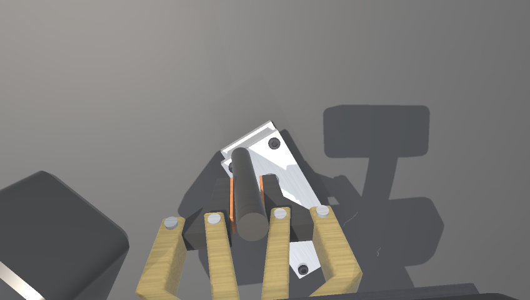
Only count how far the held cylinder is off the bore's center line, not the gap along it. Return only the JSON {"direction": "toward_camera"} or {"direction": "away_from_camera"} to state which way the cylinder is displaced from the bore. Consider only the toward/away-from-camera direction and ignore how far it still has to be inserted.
{"direction": "toward_camera"}

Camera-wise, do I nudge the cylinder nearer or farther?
farther

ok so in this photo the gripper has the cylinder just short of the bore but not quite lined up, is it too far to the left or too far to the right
too far to the left

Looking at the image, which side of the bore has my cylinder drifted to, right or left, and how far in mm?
Left, 11.6 mm
